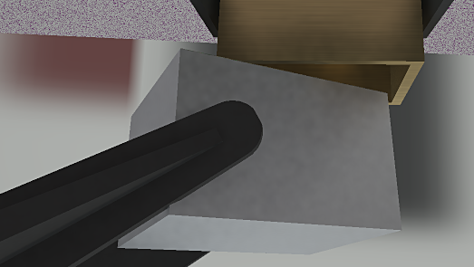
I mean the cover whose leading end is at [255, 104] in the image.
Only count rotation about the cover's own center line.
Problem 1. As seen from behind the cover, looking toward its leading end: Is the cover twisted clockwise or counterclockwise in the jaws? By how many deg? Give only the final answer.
30° clockwise
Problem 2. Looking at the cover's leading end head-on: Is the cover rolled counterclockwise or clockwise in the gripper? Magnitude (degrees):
30° counterclockwise
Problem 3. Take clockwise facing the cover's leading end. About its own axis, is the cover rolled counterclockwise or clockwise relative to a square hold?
counterclockwise
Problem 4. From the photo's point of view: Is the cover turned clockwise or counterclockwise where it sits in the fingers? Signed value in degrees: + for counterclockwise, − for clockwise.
-30
